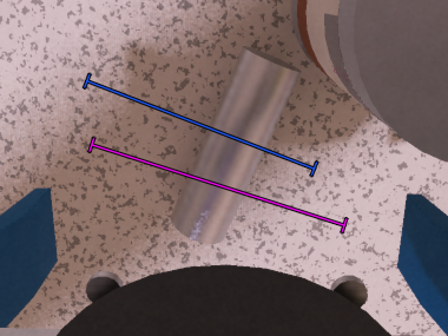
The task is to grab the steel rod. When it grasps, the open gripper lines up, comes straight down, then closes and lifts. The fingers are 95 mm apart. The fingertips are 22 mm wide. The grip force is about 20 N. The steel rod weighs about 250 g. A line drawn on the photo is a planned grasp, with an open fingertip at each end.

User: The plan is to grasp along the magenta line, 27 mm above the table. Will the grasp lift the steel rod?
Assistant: No
